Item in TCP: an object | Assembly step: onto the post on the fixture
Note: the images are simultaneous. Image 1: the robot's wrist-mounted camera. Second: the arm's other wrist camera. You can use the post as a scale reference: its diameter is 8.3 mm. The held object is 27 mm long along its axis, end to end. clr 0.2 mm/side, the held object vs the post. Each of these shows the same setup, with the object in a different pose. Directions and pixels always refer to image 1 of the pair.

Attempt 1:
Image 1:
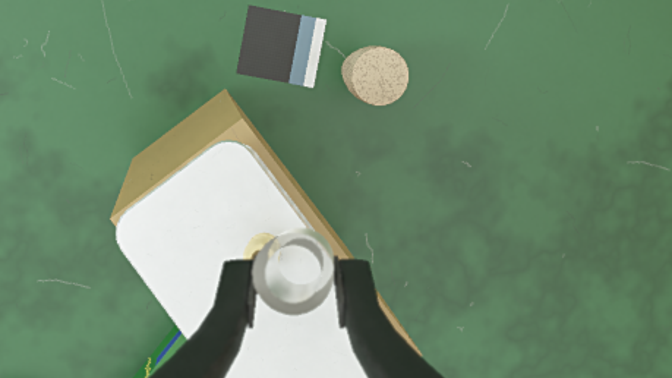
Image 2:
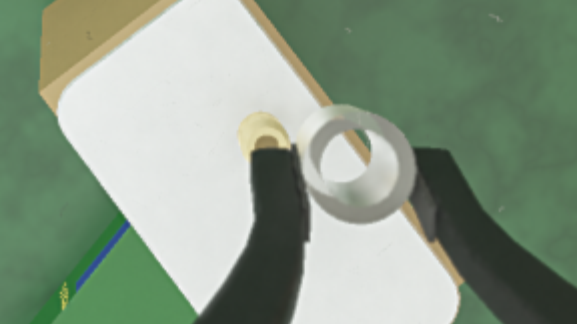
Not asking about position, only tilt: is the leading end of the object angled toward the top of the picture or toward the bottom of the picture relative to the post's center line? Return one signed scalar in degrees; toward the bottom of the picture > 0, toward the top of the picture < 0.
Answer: 3
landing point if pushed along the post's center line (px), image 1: (300, 247)

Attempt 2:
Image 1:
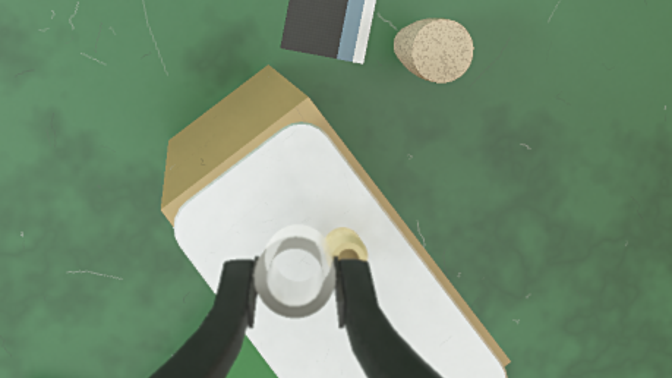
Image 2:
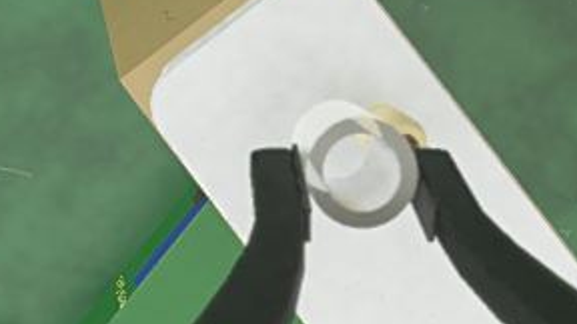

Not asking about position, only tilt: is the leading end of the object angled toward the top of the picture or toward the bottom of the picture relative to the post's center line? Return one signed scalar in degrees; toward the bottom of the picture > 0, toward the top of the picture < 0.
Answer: 2
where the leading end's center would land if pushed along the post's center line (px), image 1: (298, 257)

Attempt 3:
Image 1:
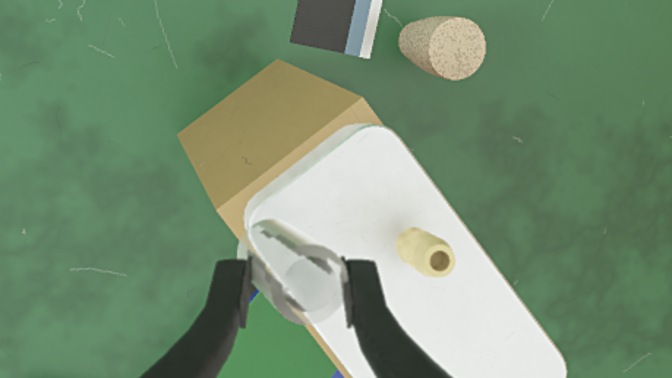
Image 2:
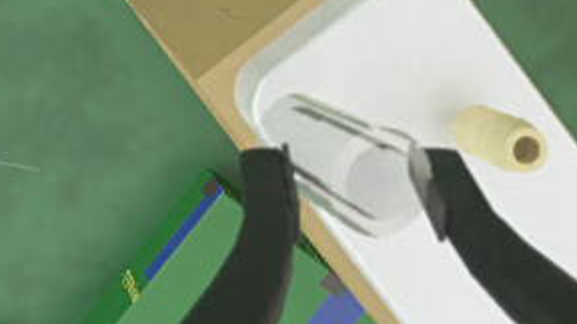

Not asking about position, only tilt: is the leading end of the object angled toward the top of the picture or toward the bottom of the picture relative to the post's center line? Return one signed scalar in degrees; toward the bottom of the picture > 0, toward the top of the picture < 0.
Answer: -2
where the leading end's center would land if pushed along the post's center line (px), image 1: (269, 250)

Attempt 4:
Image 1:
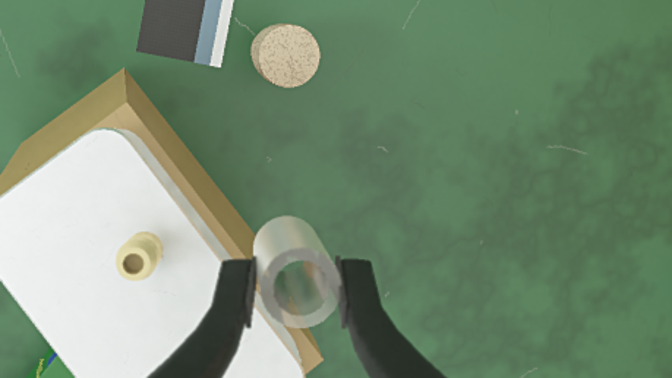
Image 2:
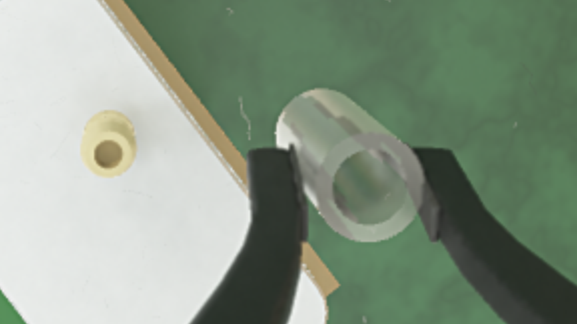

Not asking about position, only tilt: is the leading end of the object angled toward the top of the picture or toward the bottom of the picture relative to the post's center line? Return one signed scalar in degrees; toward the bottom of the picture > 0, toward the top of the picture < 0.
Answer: -5
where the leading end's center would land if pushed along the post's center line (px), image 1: (284, 244)

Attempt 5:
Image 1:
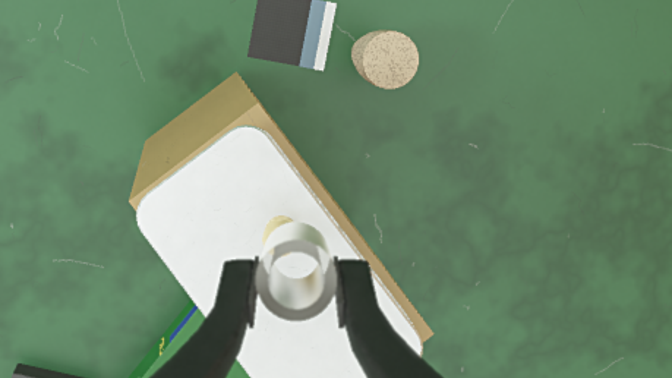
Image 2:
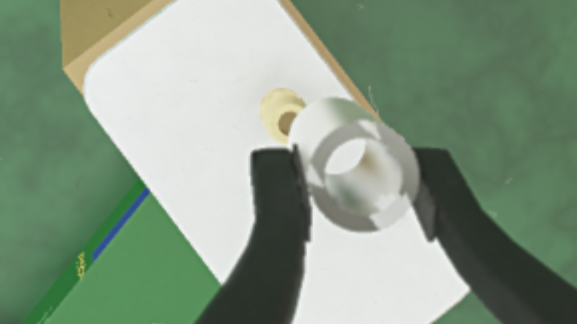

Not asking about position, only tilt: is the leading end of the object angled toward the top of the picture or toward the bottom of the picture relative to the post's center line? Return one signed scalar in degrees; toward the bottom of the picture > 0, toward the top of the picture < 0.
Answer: 0
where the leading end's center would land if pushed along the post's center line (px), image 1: (296, 237)

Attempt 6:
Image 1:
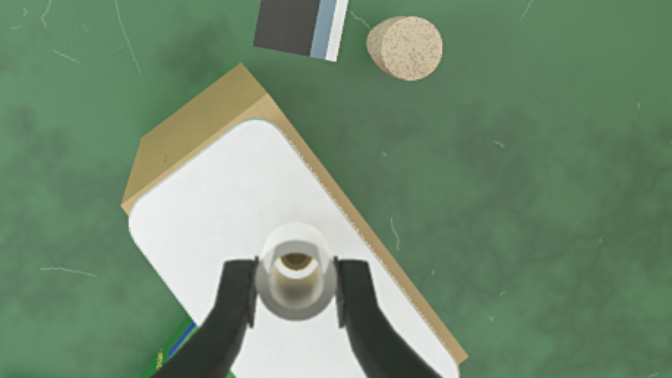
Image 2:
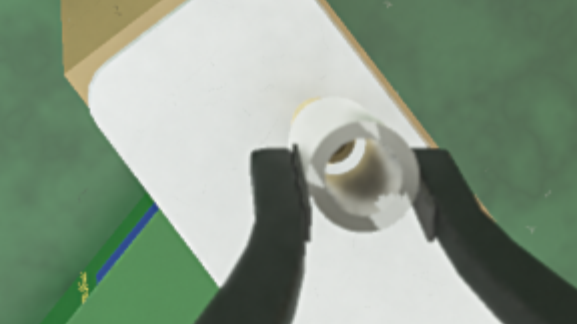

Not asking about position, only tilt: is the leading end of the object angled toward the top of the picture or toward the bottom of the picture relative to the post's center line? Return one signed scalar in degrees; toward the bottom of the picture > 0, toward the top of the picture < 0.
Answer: 0
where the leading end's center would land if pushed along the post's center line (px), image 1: (296, 253)
